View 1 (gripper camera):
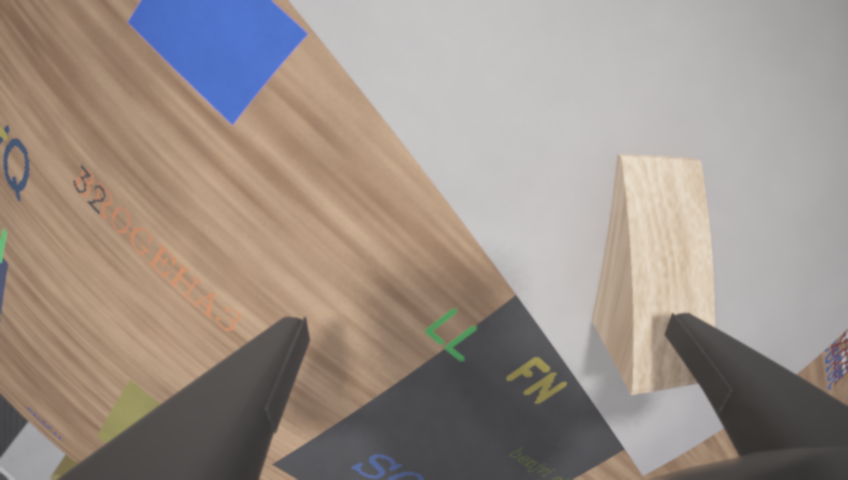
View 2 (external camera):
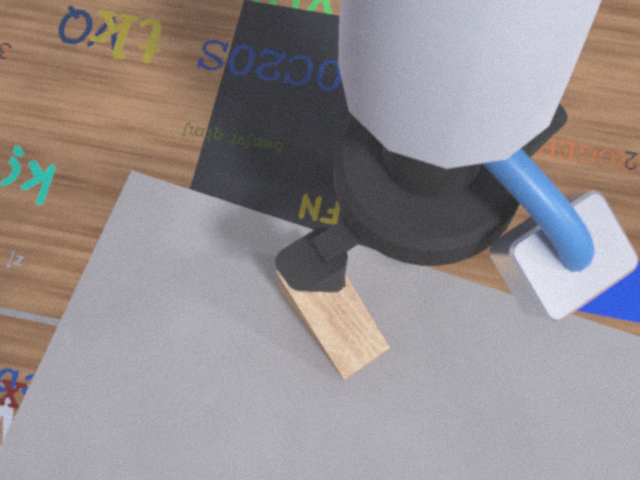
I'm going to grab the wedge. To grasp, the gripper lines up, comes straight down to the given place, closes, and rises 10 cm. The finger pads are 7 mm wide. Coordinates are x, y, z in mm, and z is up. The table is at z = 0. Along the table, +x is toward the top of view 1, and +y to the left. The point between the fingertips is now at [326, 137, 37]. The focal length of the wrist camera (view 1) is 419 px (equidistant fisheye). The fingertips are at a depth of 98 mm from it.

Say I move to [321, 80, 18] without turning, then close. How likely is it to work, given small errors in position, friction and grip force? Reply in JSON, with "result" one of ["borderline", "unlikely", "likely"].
{"result": "likely"}
